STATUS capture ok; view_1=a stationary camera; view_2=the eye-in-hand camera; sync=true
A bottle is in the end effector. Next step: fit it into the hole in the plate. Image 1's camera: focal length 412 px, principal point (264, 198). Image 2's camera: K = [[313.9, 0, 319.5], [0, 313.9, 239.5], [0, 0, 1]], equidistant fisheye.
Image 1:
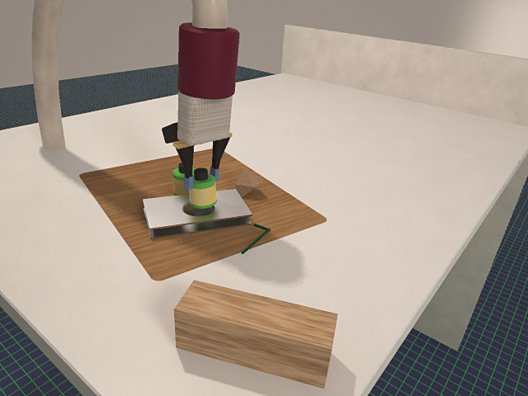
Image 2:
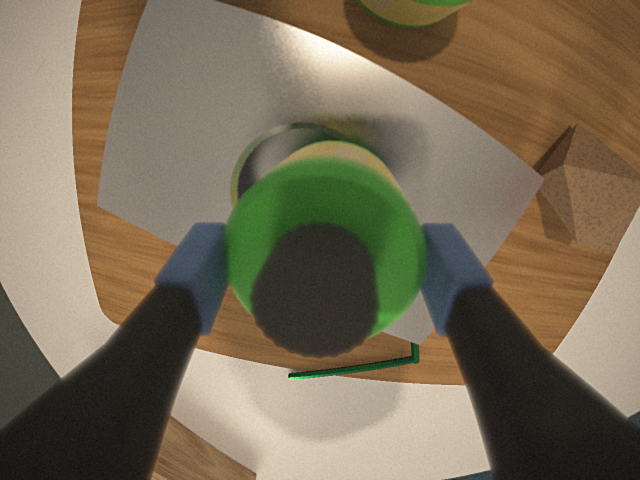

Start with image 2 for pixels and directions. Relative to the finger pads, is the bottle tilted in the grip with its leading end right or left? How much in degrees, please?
5° right
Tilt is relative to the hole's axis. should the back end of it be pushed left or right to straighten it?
right
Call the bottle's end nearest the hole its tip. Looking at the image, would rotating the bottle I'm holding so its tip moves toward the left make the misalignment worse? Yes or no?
No
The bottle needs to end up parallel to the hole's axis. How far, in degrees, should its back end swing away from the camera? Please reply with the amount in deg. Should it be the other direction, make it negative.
3
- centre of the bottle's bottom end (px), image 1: (203, 203)
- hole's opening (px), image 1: (198, 208)
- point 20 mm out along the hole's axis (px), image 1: (198, 196)
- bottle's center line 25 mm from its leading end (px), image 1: (202, 188)
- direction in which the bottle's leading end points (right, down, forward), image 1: [0.02, 0.89, 0.46]
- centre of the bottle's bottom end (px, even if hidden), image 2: (333, 205)
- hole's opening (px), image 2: (302, 198)
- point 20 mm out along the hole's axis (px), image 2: (295, 223)
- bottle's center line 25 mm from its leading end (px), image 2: (327, 237)
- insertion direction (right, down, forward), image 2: [0.05, -0.45, 0.89]
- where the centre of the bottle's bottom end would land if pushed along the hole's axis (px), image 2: (333, 199)
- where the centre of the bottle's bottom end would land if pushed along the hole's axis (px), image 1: (203, 206)
